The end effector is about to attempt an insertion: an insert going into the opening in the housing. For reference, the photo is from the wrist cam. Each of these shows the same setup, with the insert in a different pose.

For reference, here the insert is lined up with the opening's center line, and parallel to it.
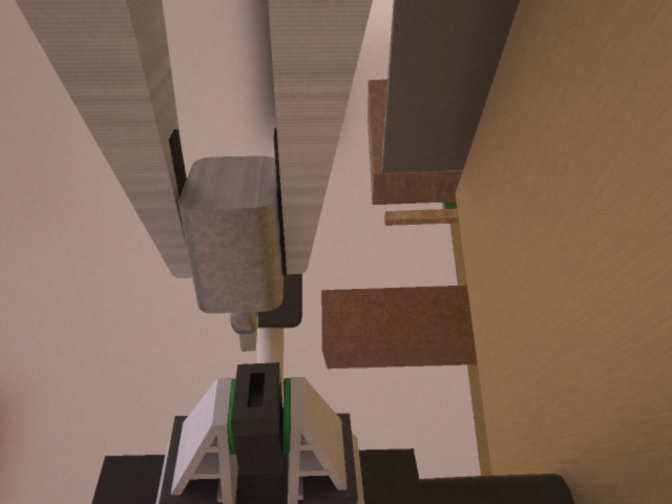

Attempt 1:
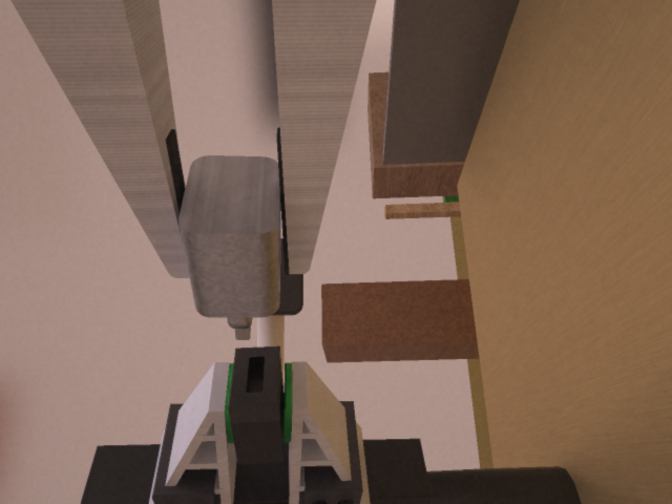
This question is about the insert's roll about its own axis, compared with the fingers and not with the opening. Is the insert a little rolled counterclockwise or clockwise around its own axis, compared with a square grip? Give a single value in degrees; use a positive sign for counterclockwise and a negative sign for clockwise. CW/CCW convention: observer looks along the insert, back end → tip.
-0.3

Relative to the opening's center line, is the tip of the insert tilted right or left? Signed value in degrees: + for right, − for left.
-1.3

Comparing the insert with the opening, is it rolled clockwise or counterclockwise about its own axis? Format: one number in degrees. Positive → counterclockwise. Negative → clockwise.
0.0

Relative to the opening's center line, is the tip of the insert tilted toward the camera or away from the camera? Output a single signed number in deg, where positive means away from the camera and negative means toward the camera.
11.8
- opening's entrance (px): (255, 373)
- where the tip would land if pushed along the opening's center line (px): (248, 351)

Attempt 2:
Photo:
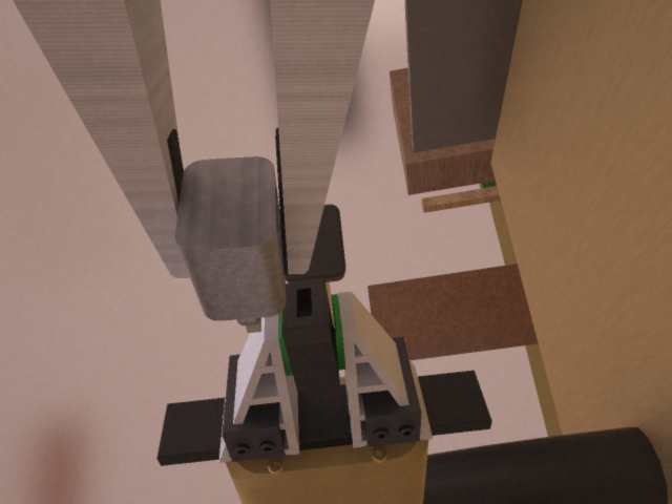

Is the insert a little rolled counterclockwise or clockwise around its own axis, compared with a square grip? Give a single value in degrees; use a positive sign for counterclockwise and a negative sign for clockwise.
1.6

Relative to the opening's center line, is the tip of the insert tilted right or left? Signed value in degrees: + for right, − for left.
-2.9

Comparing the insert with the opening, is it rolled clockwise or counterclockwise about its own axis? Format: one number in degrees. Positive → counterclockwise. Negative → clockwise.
0.0

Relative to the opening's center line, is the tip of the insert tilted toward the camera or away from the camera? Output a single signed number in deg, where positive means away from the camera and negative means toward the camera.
20.2
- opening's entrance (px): (304, 302)
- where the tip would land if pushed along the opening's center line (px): (256, 320)

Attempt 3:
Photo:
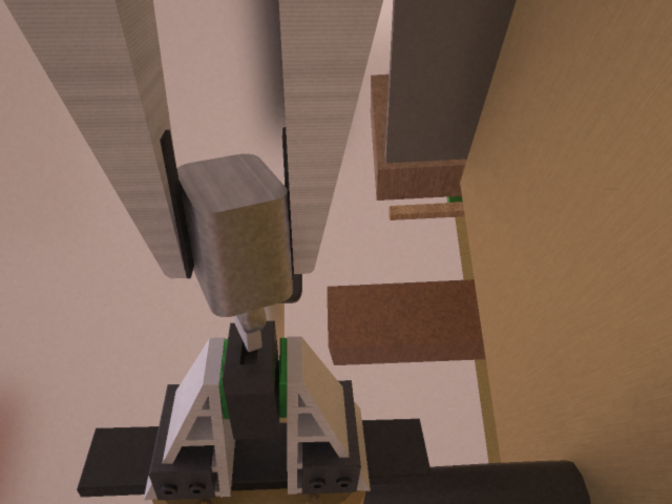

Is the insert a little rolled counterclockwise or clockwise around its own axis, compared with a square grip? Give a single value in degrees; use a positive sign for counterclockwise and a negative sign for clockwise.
22.0

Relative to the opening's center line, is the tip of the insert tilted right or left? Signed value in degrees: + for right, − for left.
-1.0

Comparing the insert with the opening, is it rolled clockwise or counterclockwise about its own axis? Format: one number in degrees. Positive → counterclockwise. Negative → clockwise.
22.0
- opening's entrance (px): (249, 346)
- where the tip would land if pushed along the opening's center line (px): (249, 346)

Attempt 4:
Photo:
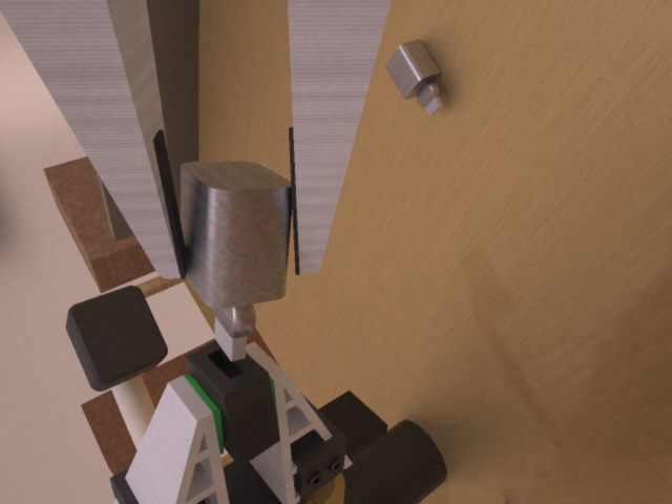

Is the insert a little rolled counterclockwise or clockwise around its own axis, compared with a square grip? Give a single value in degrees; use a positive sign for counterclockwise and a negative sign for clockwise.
28.1

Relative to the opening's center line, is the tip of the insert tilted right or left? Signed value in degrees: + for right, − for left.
-12.0

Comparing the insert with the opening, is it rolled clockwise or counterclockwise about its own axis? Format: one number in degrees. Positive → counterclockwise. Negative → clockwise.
-8.3

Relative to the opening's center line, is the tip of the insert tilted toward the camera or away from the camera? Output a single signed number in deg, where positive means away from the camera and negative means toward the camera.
-4.2
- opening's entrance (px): (225, 363)
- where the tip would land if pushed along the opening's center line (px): (232, 359)

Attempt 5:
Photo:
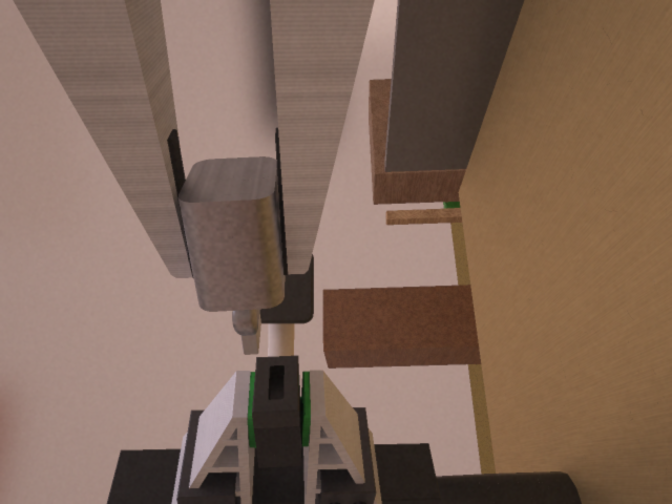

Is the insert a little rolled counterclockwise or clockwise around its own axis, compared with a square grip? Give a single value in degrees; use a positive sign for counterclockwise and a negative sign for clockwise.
-0.1

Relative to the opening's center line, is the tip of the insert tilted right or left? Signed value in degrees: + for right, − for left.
1.0

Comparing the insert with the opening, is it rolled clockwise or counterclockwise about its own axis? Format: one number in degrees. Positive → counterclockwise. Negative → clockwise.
0.0

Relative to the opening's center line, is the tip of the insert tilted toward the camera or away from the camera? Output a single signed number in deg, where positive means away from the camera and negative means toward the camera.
-4.3
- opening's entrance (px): (276, 381)
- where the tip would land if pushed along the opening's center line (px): (258, 388)

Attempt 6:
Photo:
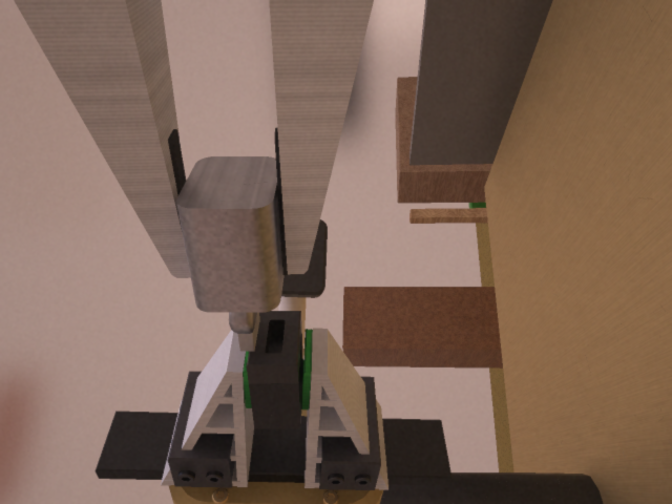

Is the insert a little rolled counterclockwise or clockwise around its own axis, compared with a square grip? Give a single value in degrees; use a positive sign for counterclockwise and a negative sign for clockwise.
-3.7

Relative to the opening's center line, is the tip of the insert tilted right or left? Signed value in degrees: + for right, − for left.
0.0

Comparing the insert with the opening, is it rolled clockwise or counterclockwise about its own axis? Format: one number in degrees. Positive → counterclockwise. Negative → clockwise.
-0.6

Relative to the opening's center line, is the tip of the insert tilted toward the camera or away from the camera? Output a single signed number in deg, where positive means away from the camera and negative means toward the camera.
0.0
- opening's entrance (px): (275, 335)
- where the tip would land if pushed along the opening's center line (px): (250, 336)

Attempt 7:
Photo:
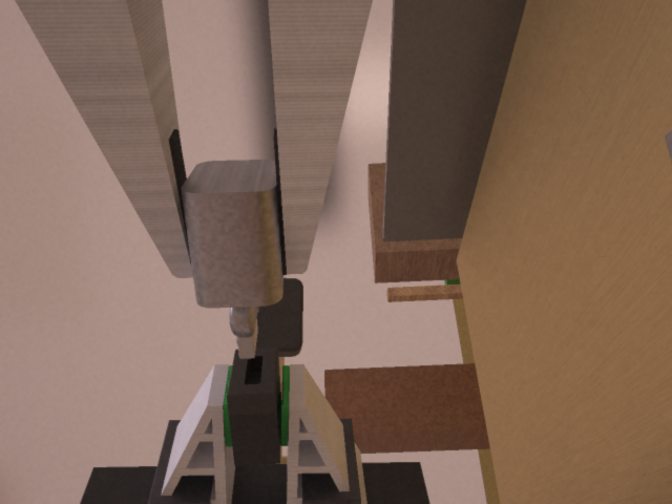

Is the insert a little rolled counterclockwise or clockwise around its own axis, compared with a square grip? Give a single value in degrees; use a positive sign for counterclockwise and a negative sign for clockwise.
0.0

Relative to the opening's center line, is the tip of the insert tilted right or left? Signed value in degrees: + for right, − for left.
0.0

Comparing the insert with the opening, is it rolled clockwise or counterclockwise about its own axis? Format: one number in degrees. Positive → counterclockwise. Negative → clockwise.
0.0

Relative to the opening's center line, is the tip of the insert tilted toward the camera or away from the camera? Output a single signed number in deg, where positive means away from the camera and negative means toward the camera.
0.0
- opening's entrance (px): (254, 369)
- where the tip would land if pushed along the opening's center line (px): (252, 382)
